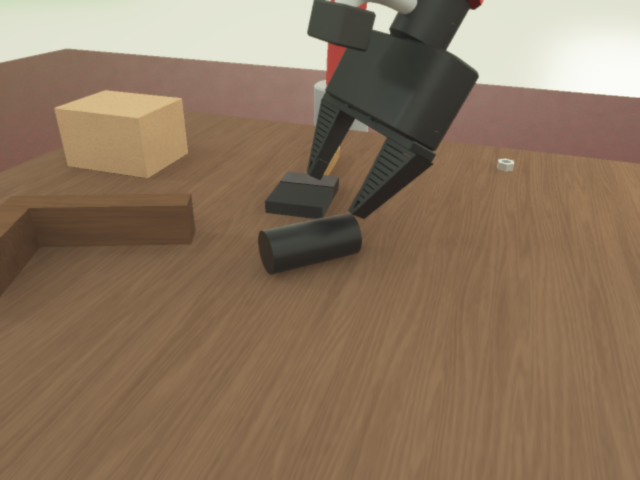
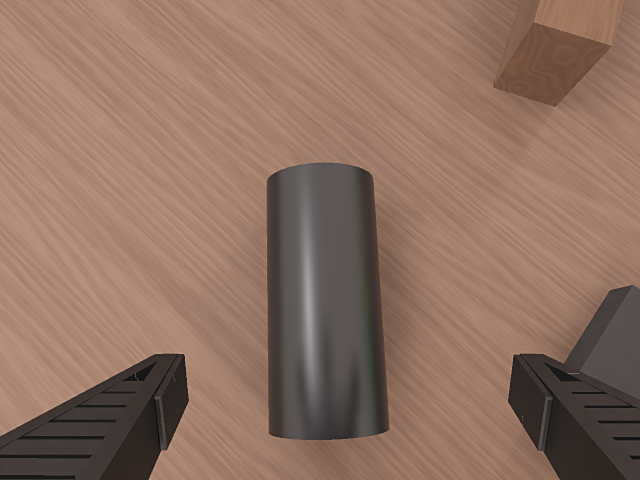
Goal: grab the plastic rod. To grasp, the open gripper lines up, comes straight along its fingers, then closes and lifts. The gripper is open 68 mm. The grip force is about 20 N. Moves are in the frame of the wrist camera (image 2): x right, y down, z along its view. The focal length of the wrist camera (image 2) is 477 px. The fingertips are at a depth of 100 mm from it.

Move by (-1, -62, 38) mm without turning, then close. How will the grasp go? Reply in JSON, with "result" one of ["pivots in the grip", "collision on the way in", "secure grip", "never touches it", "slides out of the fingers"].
{"result": "never touches it"}
